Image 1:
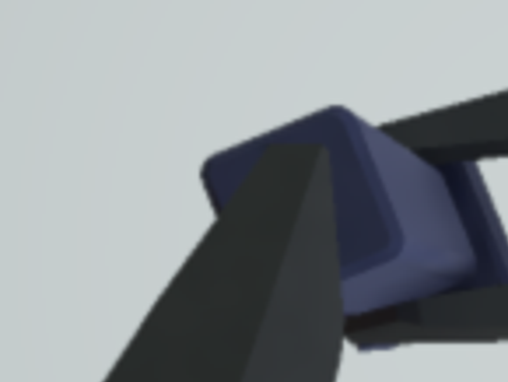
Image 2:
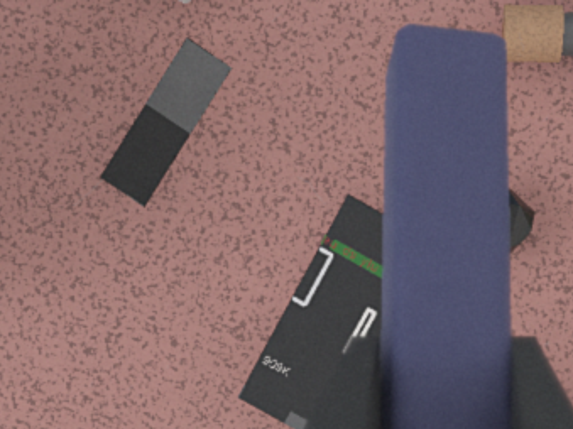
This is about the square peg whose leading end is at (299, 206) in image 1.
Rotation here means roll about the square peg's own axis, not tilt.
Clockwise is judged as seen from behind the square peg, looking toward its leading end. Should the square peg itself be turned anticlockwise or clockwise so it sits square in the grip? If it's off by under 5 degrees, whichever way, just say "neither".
Anticlockwise

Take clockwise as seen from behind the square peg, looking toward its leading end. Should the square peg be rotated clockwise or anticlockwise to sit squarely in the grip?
Anticlockwise

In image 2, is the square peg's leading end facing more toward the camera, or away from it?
Away

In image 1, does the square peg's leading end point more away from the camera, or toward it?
Toward
